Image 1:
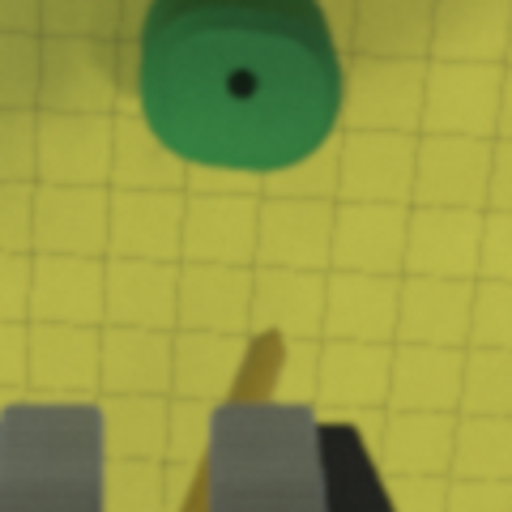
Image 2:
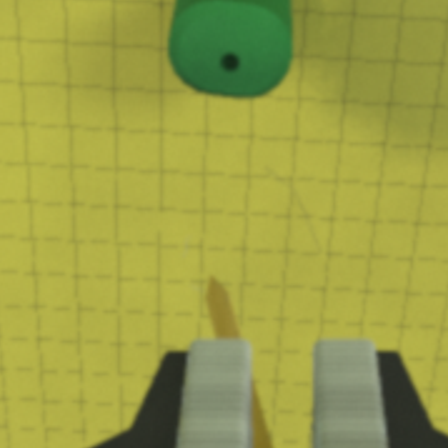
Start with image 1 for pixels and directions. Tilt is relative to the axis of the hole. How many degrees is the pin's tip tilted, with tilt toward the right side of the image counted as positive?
11°
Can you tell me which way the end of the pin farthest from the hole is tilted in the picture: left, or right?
Left
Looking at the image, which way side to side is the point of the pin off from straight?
Right
